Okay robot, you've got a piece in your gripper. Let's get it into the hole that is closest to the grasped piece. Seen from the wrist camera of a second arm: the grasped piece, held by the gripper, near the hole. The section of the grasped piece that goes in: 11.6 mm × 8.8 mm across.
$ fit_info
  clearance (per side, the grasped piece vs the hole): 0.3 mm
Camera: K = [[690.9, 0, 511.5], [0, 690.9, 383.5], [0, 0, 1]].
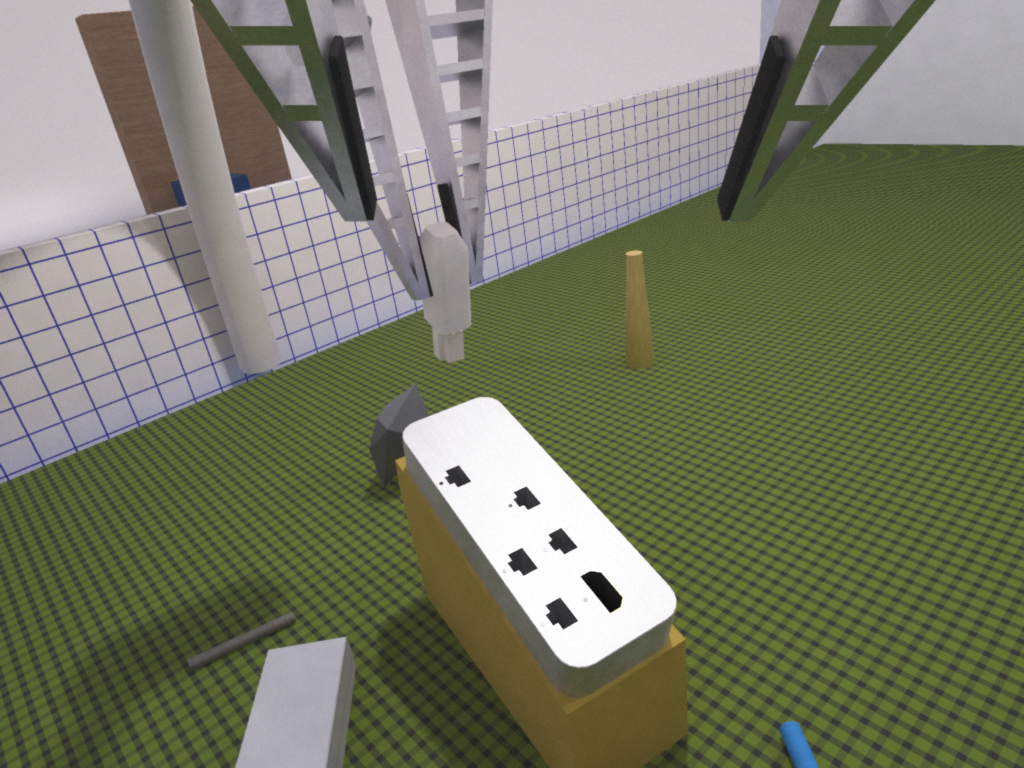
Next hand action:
It's lined up and straight, so push it straight in.
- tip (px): (449, 353)
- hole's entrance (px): (458, 476)
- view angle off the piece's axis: 53 deg
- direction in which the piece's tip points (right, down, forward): [0.00, 0.77, 0.63]
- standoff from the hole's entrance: 68.9 mm
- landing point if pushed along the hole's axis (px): (458, 476)
